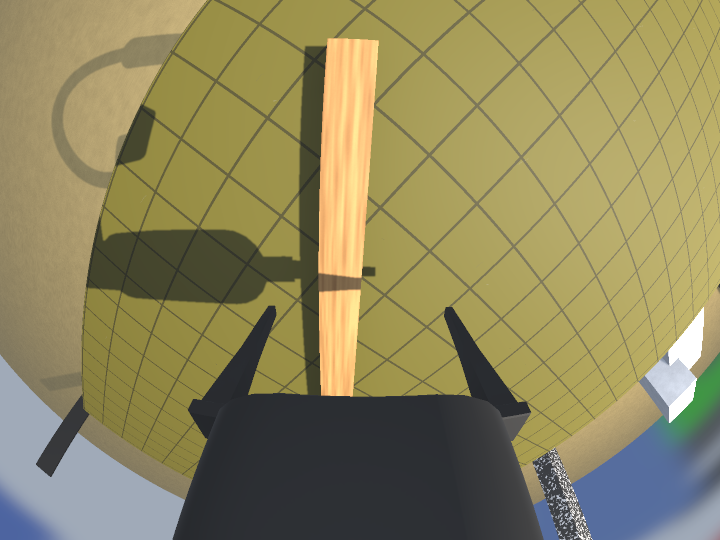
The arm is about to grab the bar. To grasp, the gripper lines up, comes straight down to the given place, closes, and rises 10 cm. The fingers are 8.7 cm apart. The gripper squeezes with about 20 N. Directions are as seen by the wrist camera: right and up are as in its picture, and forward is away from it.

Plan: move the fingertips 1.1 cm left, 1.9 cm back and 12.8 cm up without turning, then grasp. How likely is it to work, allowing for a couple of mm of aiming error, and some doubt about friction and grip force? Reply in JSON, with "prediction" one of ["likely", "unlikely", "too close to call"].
{"prediction": "likely"}

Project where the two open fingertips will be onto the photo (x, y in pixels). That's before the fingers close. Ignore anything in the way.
[259, 71] and [421, 67]

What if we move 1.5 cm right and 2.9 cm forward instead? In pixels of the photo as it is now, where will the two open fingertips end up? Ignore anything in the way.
[313, 304] and [455, 304]

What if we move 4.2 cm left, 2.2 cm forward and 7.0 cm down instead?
[231, 406] and [362, 416]

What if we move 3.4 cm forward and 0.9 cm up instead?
[290, 288] and [429, 289]

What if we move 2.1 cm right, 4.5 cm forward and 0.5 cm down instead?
[326, 308] and [456, 307]

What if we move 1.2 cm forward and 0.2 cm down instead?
[281, 309] and [438, 310]

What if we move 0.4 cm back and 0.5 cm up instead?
[273, 300] and [446, 301]

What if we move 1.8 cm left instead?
[244, 308] and [411, 311]
